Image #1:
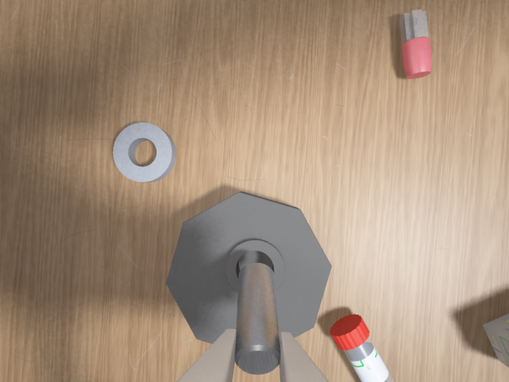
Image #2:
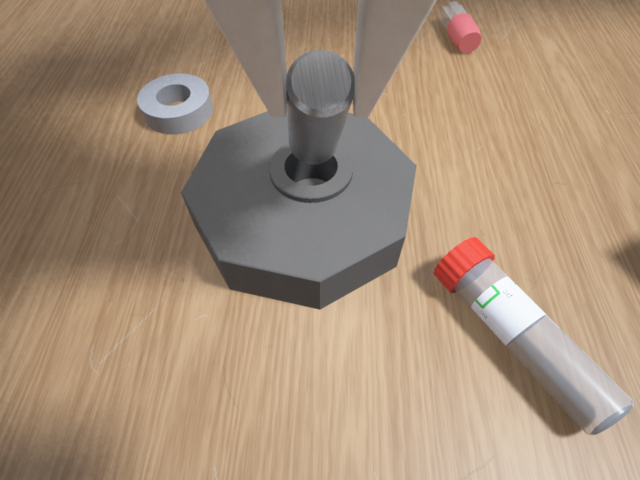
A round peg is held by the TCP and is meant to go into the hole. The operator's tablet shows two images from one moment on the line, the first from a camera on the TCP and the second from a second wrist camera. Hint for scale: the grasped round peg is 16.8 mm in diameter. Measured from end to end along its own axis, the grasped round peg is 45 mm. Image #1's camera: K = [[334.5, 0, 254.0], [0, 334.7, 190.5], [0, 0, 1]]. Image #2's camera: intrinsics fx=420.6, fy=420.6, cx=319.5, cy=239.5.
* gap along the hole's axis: 11.0 mm

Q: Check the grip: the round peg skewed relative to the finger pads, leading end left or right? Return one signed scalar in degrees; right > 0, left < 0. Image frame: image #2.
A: -3
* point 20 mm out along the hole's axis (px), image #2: (310, 121)
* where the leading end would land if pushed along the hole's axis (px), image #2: (313, 164)
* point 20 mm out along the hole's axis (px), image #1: (253, 280)
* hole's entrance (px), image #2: (311, 165)

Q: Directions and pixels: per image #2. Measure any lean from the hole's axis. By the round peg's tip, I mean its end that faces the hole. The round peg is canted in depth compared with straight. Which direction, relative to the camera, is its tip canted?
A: Away from the camera

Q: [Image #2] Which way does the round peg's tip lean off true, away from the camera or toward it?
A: Away
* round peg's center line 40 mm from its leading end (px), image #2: (320, 89)
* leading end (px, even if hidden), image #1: (256, 274)

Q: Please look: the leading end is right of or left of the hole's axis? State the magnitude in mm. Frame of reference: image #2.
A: right, 0.9 mm

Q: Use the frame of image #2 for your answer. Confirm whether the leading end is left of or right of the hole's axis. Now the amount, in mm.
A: right, 0.9 mm
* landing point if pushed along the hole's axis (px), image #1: (256, 268)
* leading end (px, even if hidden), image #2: (313, 141)
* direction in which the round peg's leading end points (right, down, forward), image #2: [-0.06, 0.09, 0.99]
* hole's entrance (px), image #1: (254, 269)

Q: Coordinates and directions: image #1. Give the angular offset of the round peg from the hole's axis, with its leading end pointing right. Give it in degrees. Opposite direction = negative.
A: -2

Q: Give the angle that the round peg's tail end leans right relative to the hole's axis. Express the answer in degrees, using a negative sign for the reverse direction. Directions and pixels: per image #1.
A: 2

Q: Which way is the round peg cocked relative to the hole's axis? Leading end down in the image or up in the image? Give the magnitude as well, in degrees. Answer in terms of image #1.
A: up, 29°
